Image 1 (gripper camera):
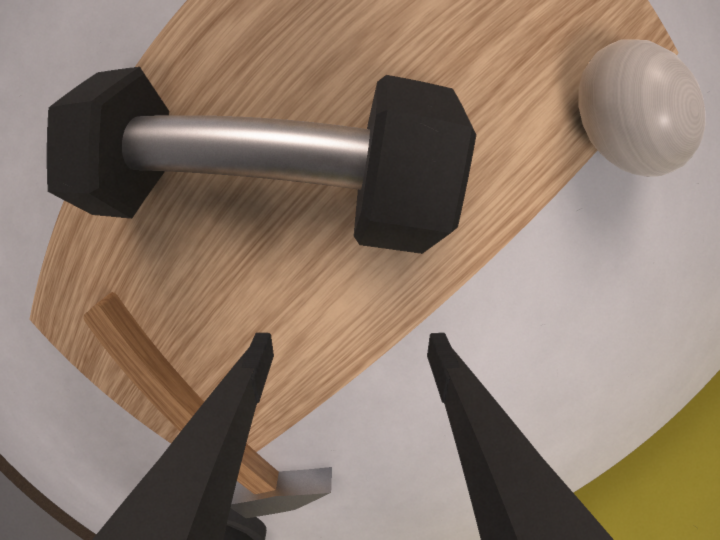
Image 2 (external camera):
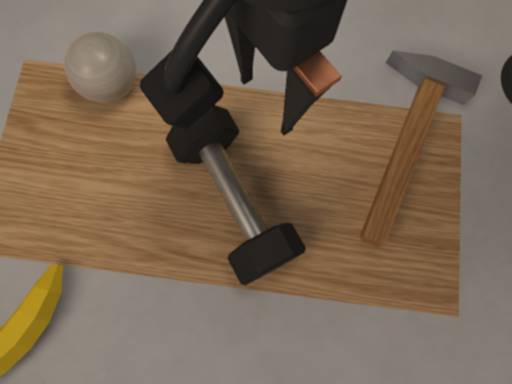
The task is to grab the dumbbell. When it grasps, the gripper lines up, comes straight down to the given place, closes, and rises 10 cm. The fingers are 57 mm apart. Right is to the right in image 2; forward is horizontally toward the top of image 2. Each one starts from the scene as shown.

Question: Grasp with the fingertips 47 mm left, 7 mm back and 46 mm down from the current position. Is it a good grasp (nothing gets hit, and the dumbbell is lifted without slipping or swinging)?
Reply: No

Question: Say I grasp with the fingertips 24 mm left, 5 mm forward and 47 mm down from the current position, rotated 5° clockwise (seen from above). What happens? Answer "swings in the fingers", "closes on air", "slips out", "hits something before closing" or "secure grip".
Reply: closes on air

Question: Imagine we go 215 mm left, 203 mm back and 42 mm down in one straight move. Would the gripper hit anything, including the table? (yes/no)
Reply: yes
